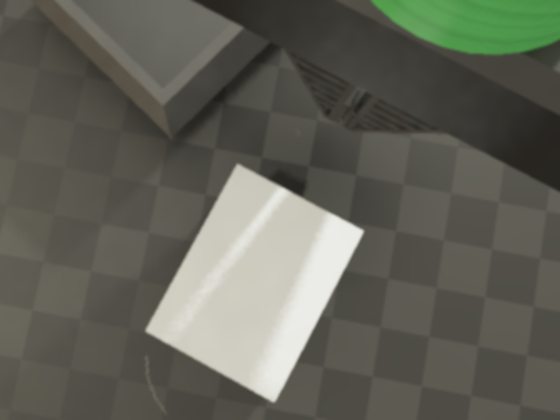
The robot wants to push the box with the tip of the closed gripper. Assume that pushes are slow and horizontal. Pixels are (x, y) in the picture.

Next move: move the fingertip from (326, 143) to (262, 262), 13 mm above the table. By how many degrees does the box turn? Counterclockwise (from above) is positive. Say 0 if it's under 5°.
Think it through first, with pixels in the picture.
In the picture, it goes mostly down.
The center of mass is at (253, 281).
The push's line passes through the center of mass.
Pushing down, through the center of mass, slides it with almost no turn.
Answer: 0
